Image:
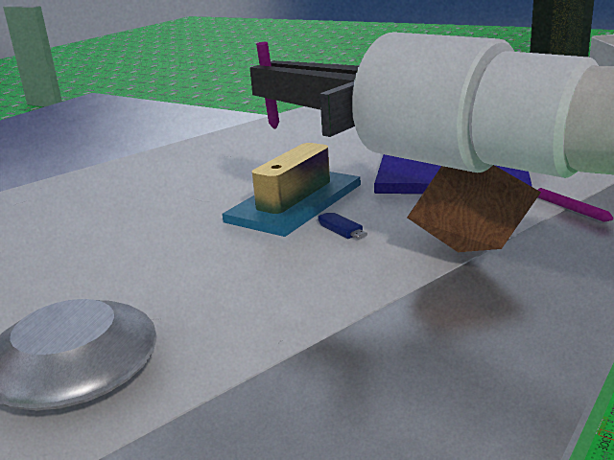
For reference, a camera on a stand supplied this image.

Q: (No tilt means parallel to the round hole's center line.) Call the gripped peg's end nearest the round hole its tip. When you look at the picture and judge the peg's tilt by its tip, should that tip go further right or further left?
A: The tip should go further left.
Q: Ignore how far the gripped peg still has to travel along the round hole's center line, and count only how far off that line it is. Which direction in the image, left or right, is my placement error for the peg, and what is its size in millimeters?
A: Right, 1.4 mm
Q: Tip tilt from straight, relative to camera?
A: 5.2° away from the camera.
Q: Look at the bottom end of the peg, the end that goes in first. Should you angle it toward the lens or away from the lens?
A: toward
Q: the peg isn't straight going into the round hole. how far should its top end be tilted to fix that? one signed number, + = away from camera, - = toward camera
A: +5.2°
